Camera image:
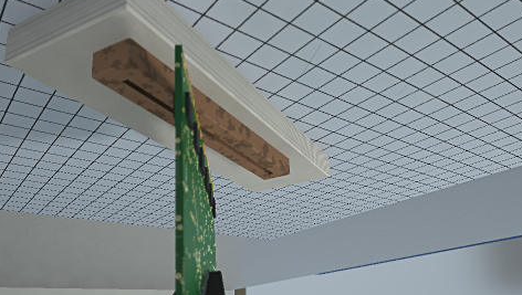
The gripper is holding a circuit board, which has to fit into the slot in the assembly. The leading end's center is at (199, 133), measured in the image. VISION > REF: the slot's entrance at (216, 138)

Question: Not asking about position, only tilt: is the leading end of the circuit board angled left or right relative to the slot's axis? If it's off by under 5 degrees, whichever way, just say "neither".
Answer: neither

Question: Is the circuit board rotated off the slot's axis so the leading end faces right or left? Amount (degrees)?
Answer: 1 degree left

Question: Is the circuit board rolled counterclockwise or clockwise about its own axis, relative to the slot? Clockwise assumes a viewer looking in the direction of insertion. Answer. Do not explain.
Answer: Clockwise

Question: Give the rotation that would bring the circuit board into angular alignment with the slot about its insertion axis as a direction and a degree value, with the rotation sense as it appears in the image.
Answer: anticlockwise 29 deg

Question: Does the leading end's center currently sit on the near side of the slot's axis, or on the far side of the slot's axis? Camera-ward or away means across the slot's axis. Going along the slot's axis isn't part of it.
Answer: Near side

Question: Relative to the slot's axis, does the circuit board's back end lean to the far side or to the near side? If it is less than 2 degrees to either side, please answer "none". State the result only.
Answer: Near side

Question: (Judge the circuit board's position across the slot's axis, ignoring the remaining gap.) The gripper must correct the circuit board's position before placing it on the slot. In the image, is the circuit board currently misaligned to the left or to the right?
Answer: To the left

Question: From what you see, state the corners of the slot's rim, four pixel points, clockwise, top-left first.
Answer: (126, 84), (132, 82), (271, 172), (267, 173)

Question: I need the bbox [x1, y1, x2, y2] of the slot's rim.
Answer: [126, 82, 271, 173]

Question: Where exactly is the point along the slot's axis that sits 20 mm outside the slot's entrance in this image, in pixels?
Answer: (217, 195)

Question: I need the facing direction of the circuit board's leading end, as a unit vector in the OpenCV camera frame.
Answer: [-0.07, -0.94, 0.34]

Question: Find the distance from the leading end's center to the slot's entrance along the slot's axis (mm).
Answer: 2

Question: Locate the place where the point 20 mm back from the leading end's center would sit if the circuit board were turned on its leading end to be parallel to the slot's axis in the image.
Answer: (200, 194)
